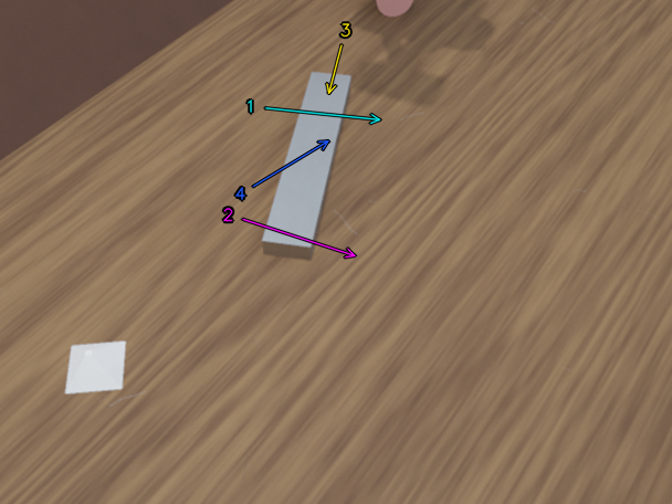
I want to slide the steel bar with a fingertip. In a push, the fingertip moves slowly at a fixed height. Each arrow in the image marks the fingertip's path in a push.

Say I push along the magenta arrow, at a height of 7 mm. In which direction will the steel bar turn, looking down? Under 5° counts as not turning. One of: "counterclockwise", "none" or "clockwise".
counterclockwise

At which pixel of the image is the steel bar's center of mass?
(311, 156)

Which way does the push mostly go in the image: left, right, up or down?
right

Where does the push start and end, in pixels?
From (242, 219) to (354, 255)
